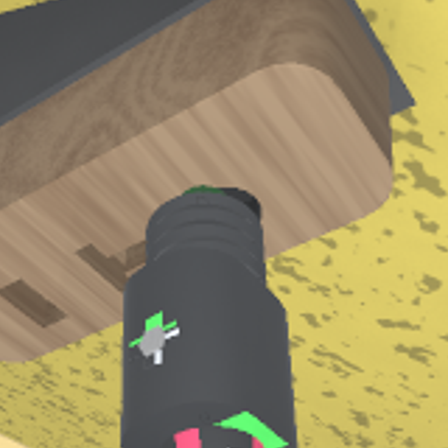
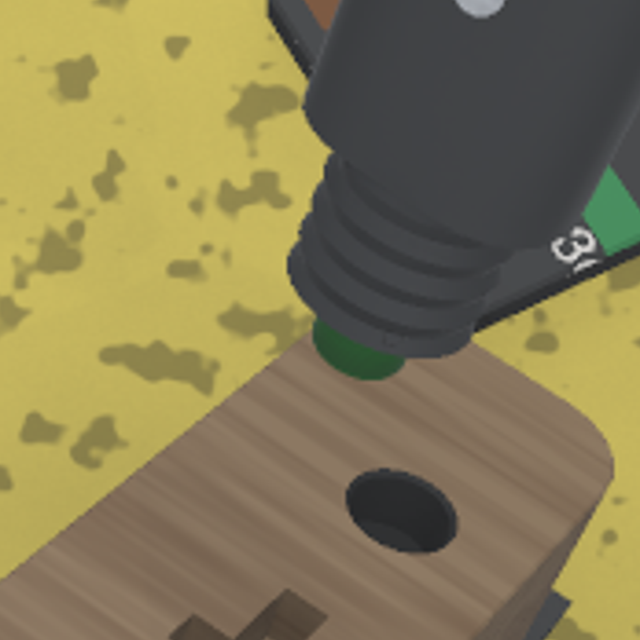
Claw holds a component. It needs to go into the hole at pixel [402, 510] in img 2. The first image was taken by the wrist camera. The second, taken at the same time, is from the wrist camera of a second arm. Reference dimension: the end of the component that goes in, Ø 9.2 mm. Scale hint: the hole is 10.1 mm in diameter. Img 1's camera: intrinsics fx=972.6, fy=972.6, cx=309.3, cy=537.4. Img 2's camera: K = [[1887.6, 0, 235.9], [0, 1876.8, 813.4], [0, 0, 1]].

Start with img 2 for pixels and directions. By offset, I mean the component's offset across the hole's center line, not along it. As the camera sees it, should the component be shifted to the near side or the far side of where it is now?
the near side
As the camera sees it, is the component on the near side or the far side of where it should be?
the far side
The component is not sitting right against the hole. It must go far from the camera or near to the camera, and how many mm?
Near to the camera, by 6.3 mm.
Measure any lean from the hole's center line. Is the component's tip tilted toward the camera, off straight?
Yes.
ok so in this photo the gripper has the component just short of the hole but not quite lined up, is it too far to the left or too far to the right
too far to the left
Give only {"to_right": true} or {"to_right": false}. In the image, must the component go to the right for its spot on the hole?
{"to_right": true}
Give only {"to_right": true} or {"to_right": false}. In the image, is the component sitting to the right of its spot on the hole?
{"to_right": false}
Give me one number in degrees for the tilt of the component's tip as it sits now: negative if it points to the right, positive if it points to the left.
+3°
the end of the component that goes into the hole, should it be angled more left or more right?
right
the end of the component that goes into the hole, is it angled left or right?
left
